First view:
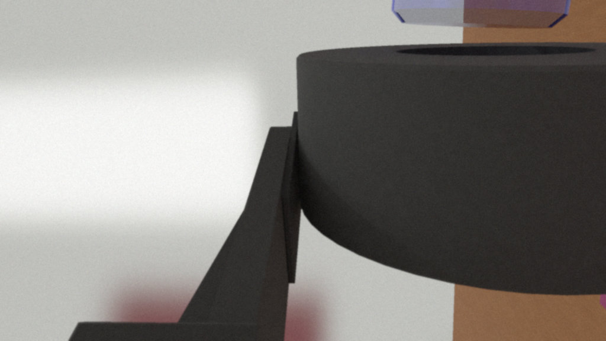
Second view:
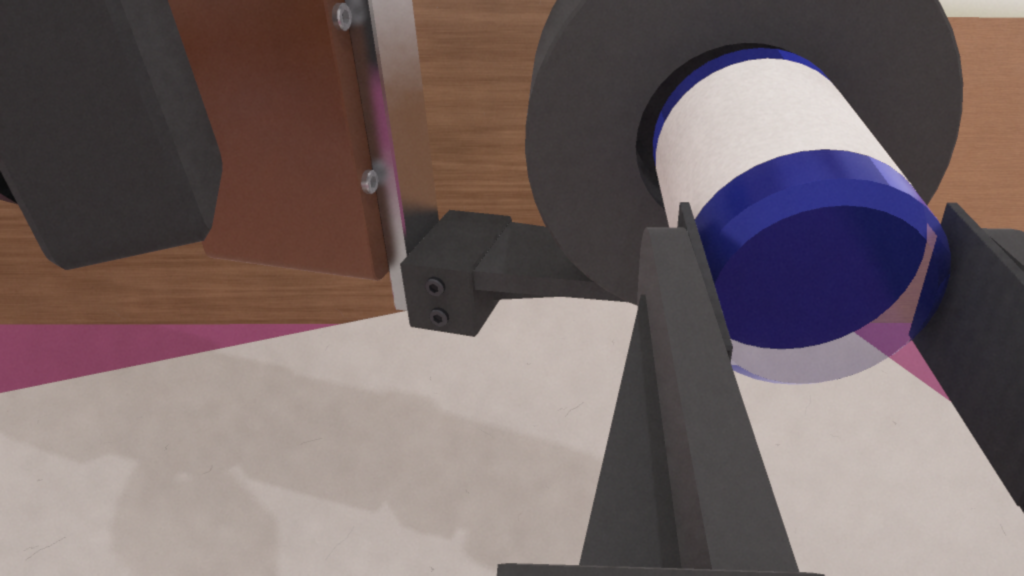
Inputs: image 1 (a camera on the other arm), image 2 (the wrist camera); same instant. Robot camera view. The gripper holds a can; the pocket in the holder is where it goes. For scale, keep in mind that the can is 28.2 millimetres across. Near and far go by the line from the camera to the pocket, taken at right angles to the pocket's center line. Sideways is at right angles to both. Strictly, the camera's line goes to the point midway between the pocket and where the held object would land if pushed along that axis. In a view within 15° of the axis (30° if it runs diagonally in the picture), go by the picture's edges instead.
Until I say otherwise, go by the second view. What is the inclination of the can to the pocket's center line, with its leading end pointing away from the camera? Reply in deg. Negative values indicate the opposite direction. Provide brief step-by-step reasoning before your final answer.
Leading end at [743, 133]
30 mm back along its center line: [790, 236]
If it were straight, that would be at [790, 222]
The difference has a component of 13.1 px away from the camera
At about 6.96 px/mm, that's 13.1 / 6.96 = 1.9 mm
Its rear end leans asin(1.9 / 30) = 4° that way, so its leading end points toward the camera
So: -4

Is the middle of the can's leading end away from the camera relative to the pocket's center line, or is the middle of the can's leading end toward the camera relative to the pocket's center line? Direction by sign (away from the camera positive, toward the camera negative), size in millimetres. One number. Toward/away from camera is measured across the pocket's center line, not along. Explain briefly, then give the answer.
The second view: leading end at [743, 133], pocket at [735, 142]
The first view: leading end at [473, 25], pocket at [489, 49]
Let g be the gap along the axis, d the offset away from the second view's camera, and s the offset to the right in the second view
s ≈ 1.7 mm
In the second view it looks -0.6 mm out along the axis: 0.41 g + 0.91 d - 0.01 s = -0.6
In the first view it looks 4.1 mm out along the axis: 1.0 g + 0.04 d + 0.03 s = 4.1
Solving: g = 4.1 mm, d = -2.5 mm
So: -2.5

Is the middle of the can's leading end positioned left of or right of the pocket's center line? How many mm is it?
1.7 mm right
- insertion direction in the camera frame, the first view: [0.03, 0.96, 0.29]
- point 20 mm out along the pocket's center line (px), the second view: [761, 195]
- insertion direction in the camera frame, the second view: [0.06, -0.53, 0.85]
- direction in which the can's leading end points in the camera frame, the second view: [0.04, -0.58, 0.81]
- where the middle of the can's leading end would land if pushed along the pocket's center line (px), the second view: [738, 124]
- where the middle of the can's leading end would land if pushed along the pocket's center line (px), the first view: [471, 50]

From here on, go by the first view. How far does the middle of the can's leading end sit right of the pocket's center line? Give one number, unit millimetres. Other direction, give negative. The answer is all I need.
-3.0

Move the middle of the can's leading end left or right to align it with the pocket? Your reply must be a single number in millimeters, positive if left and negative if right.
-3.0
